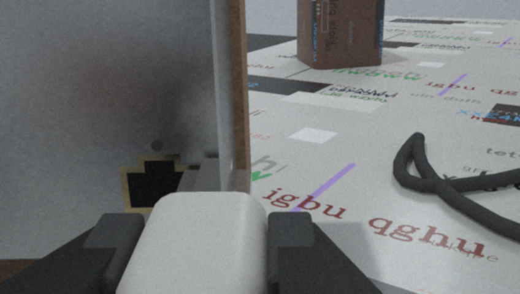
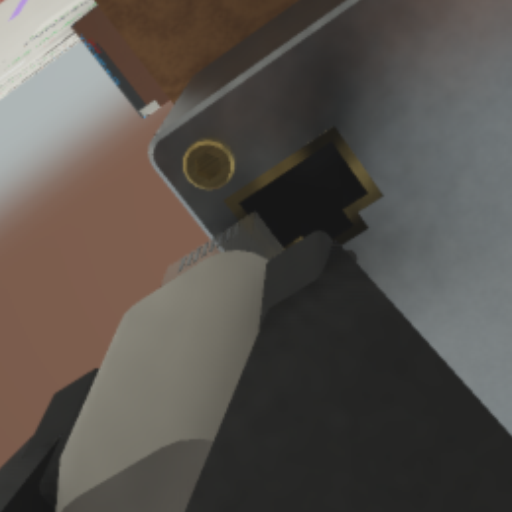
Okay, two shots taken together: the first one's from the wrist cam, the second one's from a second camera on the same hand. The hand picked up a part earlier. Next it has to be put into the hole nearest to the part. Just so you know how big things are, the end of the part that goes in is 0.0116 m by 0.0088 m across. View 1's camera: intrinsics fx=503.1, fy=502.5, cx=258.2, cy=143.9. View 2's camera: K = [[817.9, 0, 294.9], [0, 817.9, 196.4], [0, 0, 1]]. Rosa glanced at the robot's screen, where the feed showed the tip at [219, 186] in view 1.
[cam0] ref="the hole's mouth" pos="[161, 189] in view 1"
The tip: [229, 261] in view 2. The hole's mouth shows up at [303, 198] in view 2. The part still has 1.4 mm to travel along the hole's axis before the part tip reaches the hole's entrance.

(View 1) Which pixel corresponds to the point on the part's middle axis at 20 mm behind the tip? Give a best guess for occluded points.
[206, 247]
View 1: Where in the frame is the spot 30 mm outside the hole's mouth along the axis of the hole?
[114, 293]
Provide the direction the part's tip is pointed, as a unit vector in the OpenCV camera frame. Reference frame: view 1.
[0.01, -0.34, 0.94]
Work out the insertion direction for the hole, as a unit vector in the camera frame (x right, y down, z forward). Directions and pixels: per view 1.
[0.01, -0.34, 0.94]
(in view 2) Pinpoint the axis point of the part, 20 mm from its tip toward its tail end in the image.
[208, 360]
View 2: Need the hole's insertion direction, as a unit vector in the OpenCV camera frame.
[0.01, -0.34, 0.94]
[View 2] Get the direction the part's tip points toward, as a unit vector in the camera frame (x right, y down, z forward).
[0.01, -0.34, 0.94]
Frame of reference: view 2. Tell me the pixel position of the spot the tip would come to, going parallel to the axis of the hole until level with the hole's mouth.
[230, 256]
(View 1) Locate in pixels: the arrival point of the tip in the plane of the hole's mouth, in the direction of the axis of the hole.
[219, 183]
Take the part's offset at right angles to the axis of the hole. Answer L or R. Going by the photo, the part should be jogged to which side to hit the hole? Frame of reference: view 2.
R
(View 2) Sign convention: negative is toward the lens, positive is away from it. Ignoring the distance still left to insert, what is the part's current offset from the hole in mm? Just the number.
7.8
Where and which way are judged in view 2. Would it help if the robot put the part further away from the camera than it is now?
No
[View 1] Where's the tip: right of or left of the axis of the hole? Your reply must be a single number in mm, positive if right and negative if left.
9.4
